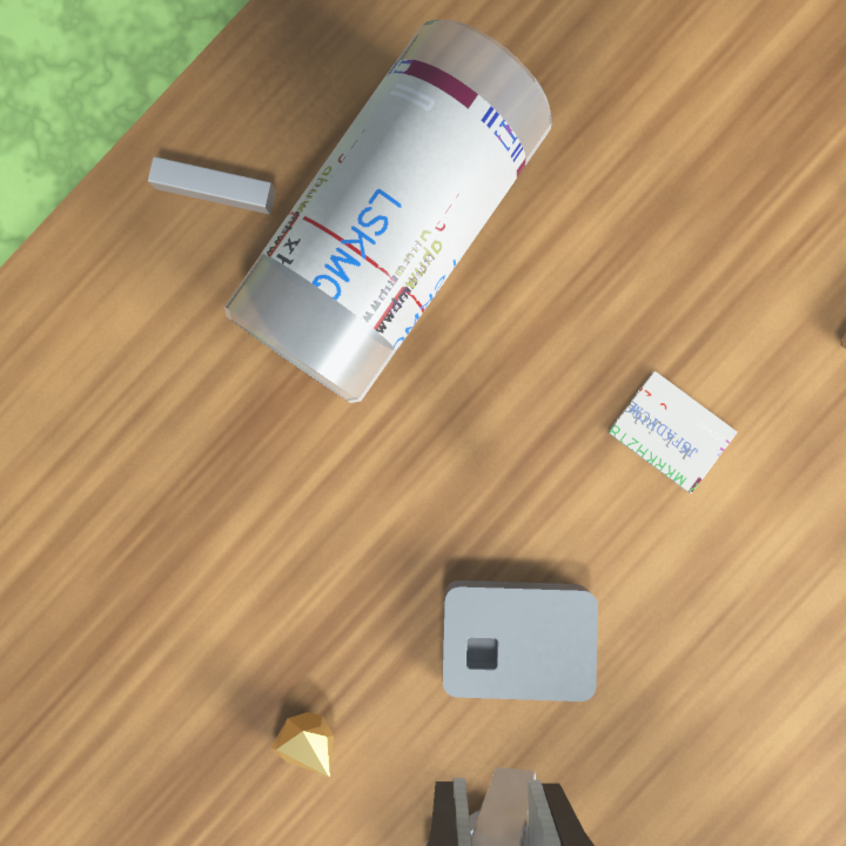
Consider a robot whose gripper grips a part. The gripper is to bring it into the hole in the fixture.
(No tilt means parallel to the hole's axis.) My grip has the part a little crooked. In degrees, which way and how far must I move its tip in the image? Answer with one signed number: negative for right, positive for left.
9.3°
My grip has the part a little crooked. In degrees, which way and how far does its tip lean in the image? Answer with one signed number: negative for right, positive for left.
-9.3°
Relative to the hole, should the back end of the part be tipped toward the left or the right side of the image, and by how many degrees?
Toward the right side, 9.3 degrees
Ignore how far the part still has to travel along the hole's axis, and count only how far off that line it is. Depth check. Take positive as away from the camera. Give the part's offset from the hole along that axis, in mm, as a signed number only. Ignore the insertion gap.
+4.7
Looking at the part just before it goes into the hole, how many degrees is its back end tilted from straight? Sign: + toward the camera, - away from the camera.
+8.1°
